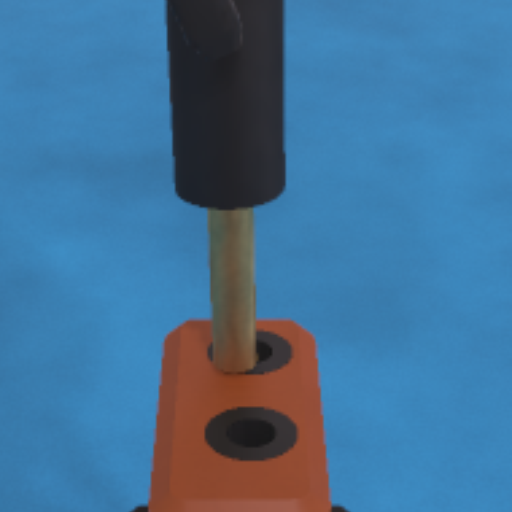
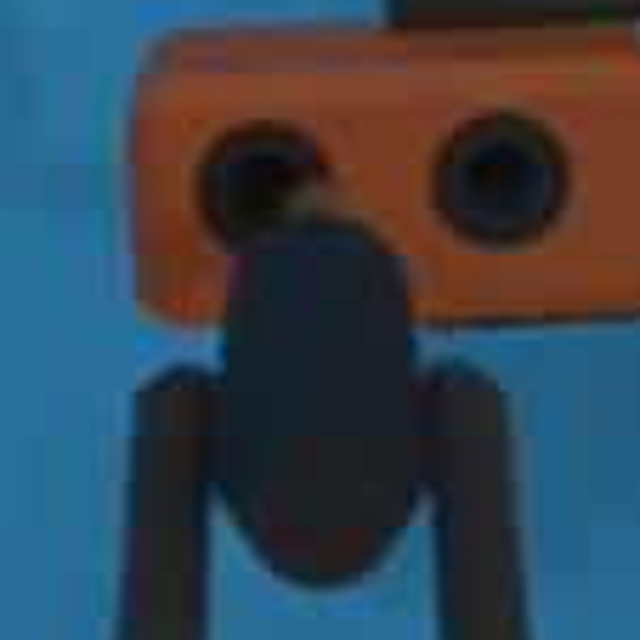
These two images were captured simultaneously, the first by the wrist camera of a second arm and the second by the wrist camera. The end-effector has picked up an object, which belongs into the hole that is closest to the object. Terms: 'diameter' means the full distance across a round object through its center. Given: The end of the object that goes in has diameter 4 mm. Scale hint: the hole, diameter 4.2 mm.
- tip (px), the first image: (235, 366)
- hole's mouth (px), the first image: (250, 351)
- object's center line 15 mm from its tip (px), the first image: (230, 218)
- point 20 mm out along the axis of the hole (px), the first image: (251, 154)
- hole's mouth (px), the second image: (265, 190)
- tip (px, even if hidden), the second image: (317, 213)
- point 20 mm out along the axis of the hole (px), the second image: (263, 280)
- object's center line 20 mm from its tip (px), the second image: (318, 315)
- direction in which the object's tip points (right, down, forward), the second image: [0.03, -0.20, 0.98]
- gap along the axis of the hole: 0.2 mm
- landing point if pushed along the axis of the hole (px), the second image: (317, 212)
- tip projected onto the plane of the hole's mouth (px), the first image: (235, 368)
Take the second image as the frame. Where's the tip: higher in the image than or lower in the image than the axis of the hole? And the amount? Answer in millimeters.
lower, 1.3 mm
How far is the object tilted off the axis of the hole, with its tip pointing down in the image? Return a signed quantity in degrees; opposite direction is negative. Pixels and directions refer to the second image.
-1
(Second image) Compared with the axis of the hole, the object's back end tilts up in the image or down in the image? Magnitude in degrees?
down, 1°
